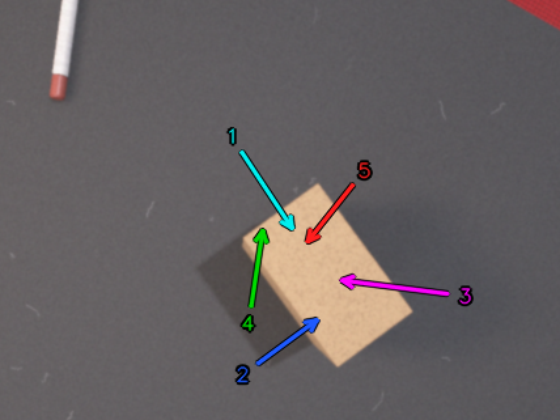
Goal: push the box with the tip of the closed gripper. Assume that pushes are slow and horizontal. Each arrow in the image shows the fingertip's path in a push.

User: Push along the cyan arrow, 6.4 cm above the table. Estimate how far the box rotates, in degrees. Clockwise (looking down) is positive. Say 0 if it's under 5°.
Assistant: 0
